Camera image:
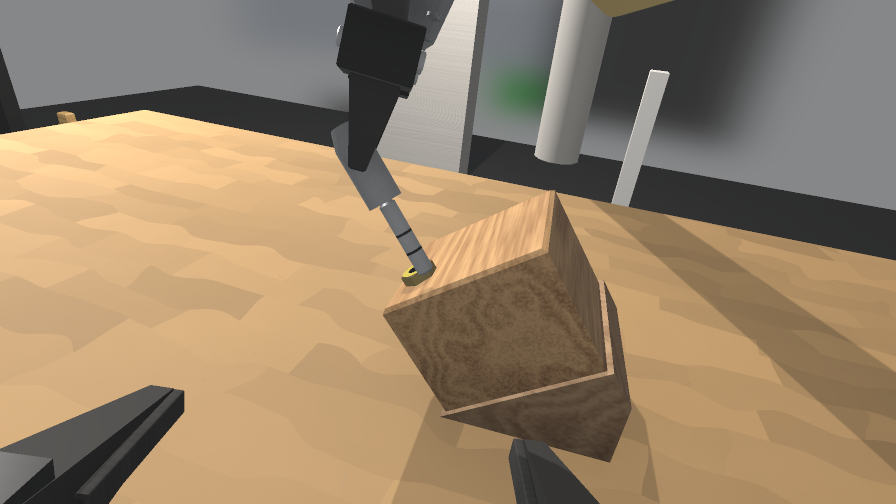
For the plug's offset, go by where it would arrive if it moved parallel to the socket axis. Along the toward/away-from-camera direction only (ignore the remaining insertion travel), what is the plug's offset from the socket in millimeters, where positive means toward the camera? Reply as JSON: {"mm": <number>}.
{"mm": 13.4}
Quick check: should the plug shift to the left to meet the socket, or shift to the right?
It should shift to the left.
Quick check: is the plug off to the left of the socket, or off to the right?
It's off to the right.
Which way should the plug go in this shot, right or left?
It should go left.
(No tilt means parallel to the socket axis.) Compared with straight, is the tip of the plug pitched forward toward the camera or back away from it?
The tip is pitched forward toward the camera.
